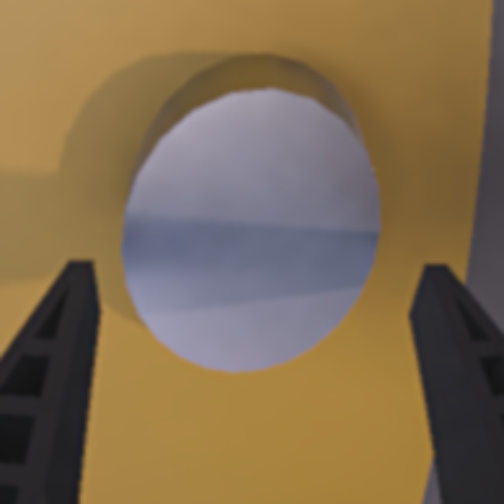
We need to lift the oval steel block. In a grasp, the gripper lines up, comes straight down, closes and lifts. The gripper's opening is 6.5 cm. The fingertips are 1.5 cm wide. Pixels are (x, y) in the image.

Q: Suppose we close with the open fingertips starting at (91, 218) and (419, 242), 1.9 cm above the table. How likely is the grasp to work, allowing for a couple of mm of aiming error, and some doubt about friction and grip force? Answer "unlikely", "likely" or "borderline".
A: unlikely
